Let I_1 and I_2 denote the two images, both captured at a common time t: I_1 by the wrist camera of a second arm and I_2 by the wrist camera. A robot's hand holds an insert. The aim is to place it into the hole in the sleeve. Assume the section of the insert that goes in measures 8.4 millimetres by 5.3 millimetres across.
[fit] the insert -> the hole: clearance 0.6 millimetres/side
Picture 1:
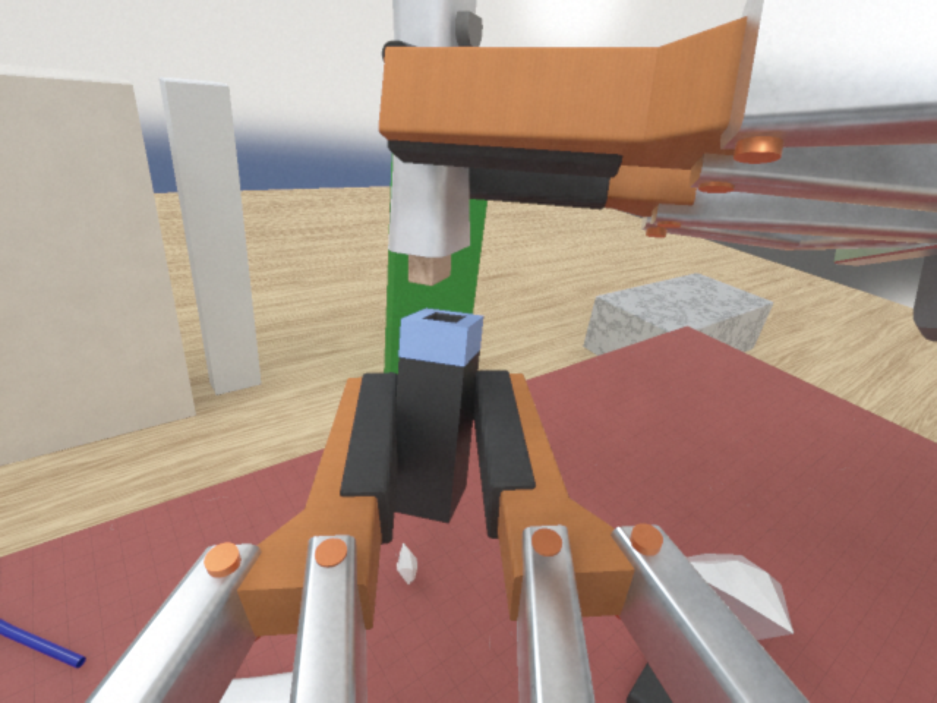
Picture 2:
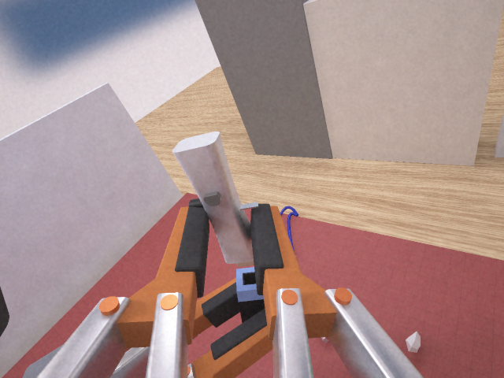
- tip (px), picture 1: (429, 278)
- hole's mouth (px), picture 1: (445, 317)
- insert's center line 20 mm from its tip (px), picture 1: (432, 174)
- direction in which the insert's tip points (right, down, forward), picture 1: [-0.05, 0.91, 0.41]
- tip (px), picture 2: (246, 261)
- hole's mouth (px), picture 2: (253, 277)
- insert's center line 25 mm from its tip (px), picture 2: (230, 223)
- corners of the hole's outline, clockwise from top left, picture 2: (243, 273), (262, 271), (263, 282), (243, 284)
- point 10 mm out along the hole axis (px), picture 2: (251, 263)
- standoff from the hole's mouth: 7.8 mm
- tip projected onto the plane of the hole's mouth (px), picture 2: (248, 273)
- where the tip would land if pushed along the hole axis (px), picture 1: (427, 316)
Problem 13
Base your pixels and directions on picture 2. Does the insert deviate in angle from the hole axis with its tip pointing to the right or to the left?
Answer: right
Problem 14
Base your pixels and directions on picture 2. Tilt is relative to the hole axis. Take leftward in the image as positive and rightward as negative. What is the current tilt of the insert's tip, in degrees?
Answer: -11°
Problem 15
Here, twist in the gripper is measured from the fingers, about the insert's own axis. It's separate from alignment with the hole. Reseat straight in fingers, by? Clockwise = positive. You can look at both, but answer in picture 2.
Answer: -10°
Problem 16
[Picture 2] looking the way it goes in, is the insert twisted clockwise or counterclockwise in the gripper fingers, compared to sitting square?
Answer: clockwise
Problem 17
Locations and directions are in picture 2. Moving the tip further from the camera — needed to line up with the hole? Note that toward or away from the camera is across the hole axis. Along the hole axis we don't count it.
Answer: no
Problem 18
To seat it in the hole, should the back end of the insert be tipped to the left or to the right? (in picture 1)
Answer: right
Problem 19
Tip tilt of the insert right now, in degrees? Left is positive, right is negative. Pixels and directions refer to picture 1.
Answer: -3°
